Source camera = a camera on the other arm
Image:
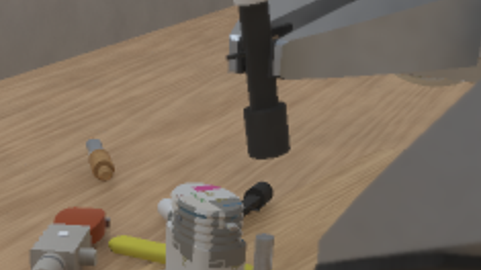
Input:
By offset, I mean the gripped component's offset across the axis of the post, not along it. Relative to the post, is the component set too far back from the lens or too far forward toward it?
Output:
Too far back from the lens, 3.6 mm.
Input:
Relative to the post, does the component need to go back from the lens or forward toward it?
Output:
Forward toward the lens, 3.6 mm.
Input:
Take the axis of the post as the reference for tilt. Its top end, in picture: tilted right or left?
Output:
left
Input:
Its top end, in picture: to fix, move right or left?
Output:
right
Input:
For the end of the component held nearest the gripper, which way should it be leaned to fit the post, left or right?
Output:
right
